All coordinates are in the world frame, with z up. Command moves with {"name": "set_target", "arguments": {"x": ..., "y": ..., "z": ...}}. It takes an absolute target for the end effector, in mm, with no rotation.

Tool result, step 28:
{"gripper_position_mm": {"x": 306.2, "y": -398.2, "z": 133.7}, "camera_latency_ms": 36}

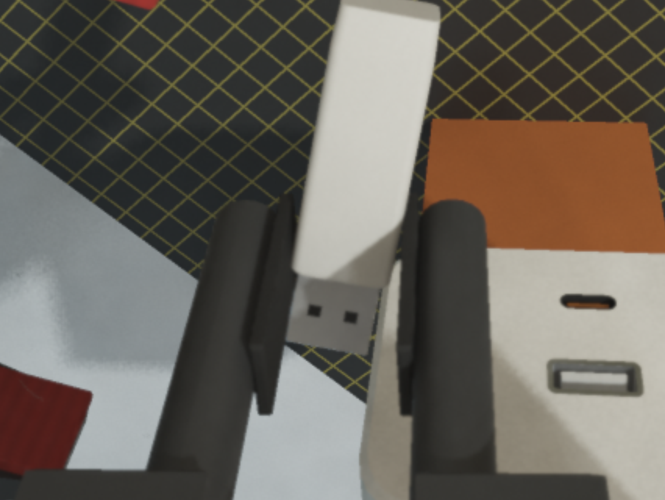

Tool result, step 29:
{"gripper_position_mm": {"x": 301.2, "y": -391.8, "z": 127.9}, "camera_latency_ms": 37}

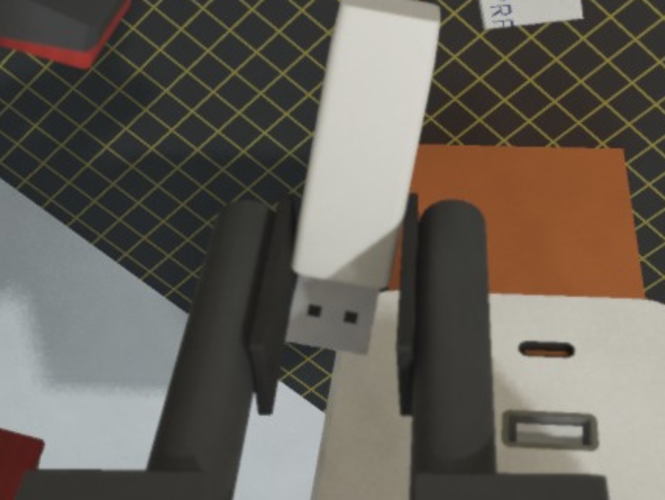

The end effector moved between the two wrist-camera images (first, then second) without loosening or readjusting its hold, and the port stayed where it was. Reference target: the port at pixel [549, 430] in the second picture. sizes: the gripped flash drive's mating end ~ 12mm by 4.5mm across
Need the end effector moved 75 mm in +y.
{"name": "set_target", "arguments": {"x": 301.2, "y": -316.8, "z": 127.9}}
